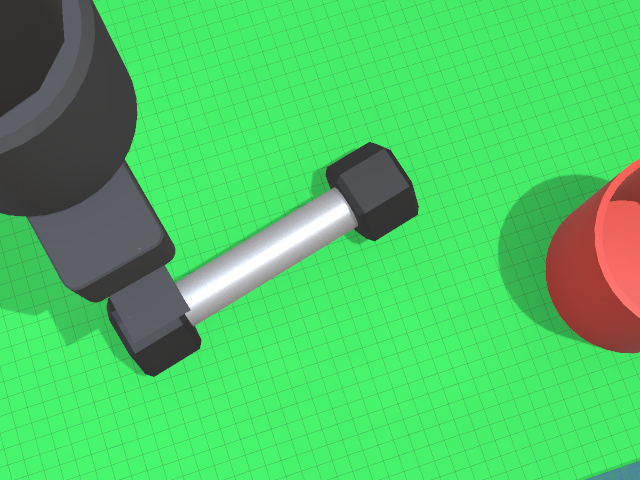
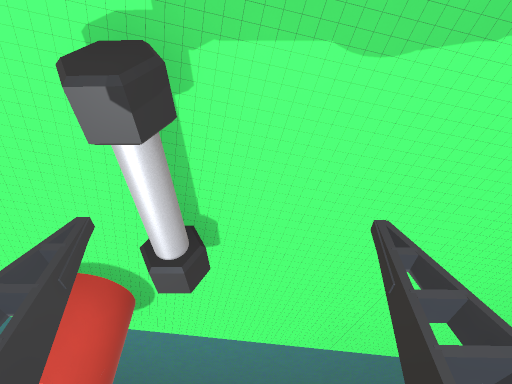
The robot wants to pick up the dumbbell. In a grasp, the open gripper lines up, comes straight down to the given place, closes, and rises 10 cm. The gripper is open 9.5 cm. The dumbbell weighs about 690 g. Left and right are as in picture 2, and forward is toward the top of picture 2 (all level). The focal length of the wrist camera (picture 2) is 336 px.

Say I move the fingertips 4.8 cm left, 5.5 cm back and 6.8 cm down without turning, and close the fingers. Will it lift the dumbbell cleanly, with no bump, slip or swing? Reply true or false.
true

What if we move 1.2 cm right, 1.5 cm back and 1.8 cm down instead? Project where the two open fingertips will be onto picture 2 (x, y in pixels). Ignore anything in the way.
[150, 211] and [382, 214]

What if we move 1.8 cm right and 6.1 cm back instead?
[176, 306] and [379, 309]
